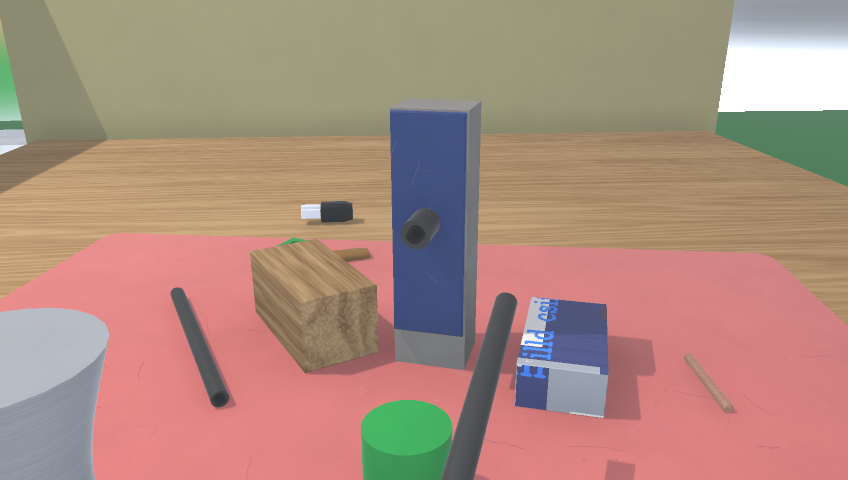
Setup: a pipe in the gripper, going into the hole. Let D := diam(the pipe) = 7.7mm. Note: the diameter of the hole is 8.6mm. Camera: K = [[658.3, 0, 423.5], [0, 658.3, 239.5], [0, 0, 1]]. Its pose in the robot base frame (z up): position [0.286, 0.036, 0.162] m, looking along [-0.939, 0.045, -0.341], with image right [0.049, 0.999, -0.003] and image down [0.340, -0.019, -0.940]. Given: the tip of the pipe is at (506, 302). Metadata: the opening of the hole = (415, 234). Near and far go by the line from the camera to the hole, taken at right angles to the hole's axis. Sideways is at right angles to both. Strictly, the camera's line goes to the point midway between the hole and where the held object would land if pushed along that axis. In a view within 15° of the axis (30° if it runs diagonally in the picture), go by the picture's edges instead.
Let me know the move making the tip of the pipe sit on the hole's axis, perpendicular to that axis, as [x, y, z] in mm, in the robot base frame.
[-12.6, -40.5, 8.7]
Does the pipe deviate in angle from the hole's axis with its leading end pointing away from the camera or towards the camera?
towards
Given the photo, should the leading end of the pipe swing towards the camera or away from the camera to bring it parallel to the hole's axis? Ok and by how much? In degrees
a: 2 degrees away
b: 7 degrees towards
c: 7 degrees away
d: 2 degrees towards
c
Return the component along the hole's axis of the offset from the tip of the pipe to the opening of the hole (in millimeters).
36.0 mm
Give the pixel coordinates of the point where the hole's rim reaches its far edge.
(411, 243)
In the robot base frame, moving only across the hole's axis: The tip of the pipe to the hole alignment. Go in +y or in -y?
-y
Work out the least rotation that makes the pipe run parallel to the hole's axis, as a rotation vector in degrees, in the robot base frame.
[-2, -7, 0]
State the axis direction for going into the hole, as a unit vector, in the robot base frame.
[-0.95, 0.30, 0.00]
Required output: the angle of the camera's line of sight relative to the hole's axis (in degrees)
25 degrees
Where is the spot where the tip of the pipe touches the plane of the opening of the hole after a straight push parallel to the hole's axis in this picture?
(518, 264)
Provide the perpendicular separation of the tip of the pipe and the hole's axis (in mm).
43.3 mm
